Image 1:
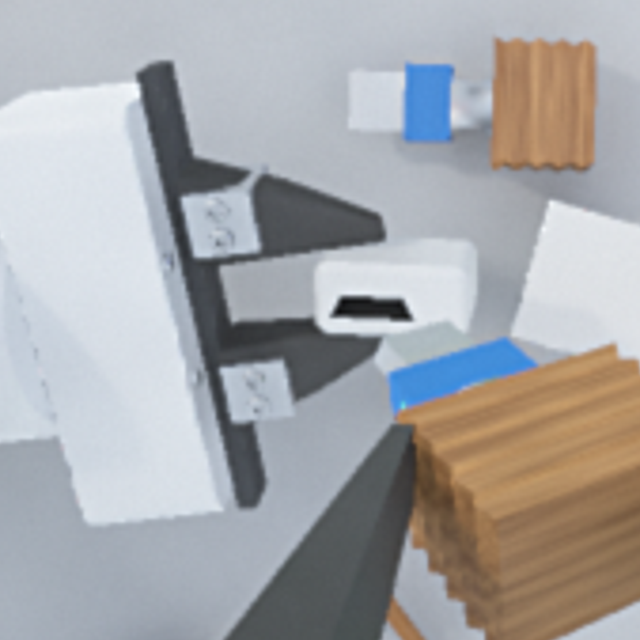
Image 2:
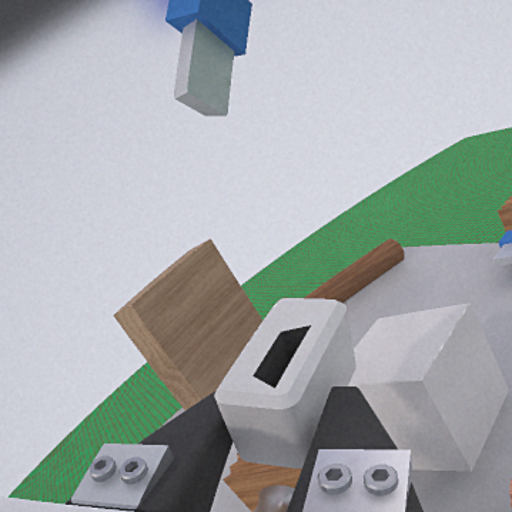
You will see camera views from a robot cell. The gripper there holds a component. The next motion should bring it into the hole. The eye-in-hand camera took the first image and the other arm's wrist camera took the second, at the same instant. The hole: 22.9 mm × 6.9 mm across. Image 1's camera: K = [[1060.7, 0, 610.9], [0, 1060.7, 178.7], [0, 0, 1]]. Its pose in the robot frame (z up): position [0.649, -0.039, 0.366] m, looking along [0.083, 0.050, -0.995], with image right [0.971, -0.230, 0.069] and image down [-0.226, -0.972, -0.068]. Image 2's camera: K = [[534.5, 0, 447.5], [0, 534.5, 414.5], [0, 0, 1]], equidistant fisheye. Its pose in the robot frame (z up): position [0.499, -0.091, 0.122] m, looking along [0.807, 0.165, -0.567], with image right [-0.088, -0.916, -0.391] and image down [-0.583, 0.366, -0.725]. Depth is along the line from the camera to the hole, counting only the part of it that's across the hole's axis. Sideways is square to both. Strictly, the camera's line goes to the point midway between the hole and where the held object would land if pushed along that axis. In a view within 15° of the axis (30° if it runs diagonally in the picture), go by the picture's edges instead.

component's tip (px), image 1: (416, 338)
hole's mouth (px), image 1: (372, 308)
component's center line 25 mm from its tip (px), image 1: (465, 388)
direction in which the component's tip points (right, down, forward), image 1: [-0.52, -0.26, 0.81]
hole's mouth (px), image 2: (280, 353)
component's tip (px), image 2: (199, 106)
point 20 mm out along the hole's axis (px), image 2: (260, 276)
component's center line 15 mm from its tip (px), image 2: (206, 48)
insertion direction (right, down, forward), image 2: [0.02, 0.71, 0.70]
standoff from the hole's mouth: 53 mm
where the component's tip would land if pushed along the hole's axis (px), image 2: (244, 301)
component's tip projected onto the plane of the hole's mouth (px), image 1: (451, 243)
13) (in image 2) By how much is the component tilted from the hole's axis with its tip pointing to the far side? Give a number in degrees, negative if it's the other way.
-28.1
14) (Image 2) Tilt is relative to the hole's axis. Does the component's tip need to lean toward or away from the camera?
It needs to lean away from the camera.
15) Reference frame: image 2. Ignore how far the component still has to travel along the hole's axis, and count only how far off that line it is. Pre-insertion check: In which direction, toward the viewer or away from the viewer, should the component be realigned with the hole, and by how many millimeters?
Toward the viewer, 28 mm
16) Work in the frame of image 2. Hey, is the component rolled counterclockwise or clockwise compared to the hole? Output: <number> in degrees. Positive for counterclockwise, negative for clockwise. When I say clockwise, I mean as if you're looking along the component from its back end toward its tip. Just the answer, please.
+4.7
